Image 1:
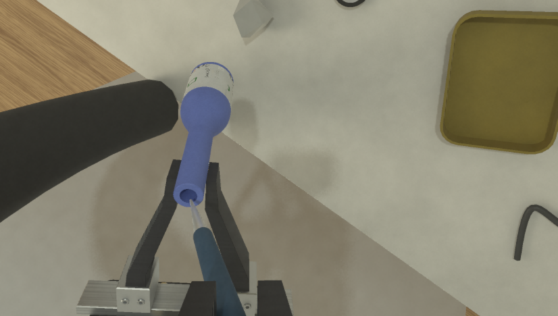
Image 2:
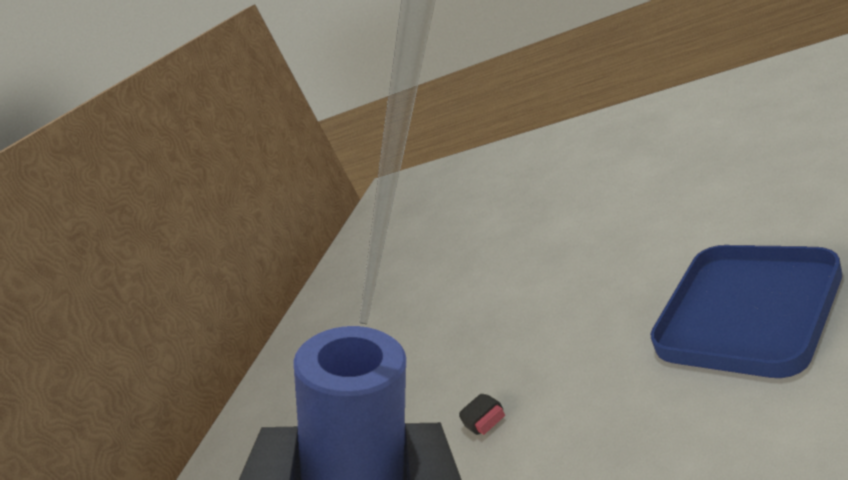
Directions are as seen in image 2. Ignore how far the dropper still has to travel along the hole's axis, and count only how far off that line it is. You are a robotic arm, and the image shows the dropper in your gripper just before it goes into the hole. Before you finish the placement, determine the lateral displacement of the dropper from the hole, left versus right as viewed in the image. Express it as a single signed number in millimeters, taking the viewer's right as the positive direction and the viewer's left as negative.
+1.6 mm
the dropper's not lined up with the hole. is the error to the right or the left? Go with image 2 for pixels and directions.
to the right
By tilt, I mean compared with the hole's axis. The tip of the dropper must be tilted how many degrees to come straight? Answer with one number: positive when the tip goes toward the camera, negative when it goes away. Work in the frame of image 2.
-27°
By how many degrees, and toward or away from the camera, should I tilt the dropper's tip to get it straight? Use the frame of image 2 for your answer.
27 degrees, away from the camera.
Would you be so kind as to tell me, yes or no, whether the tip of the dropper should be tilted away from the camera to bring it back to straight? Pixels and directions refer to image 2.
Yes
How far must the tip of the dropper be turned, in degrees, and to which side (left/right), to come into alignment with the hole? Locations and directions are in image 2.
11 degrees, right
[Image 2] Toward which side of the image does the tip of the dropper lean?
Left
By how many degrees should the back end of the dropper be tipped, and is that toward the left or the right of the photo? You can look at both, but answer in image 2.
11°, toward the left.
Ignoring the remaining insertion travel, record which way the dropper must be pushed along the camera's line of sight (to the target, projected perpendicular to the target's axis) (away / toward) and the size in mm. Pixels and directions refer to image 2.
Toward, 0.9 mm
